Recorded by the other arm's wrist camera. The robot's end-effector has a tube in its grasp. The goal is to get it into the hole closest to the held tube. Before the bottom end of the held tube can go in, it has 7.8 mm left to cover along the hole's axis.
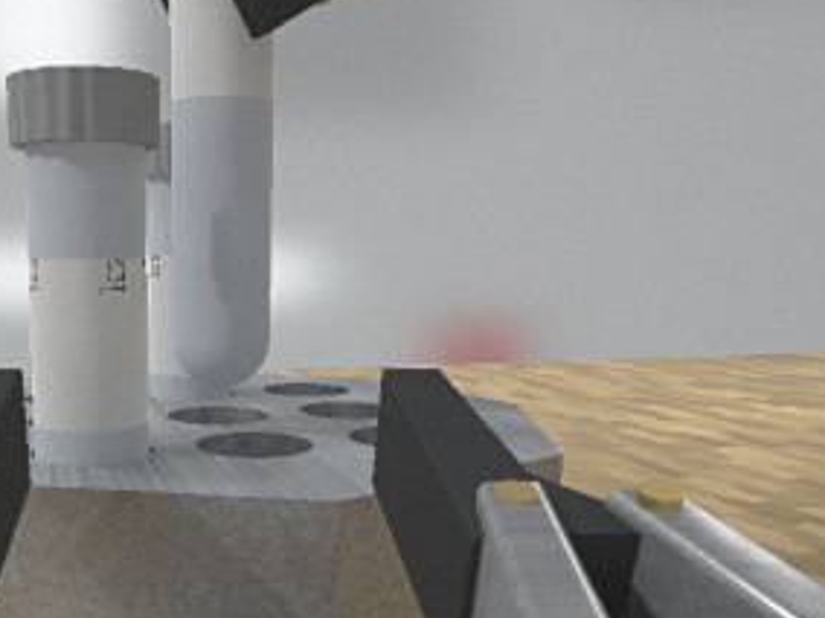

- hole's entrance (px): (217, 415)
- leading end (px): (221, 385)
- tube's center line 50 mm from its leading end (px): (222, 158)
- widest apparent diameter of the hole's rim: 101 px
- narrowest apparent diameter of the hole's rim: 19 px
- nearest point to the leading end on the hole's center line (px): (218, 382)
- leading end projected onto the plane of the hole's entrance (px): (221, 419)
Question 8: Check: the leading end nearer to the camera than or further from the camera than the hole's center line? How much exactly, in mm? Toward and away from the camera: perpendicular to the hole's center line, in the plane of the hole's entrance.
Can't tell exactly from this view: probably between 19 mm nearer and 3 mm nearer. A closer look or another angle would help.
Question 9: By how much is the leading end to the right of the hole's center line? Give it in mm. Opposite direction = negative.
1
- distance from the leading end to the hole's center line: 5 mm
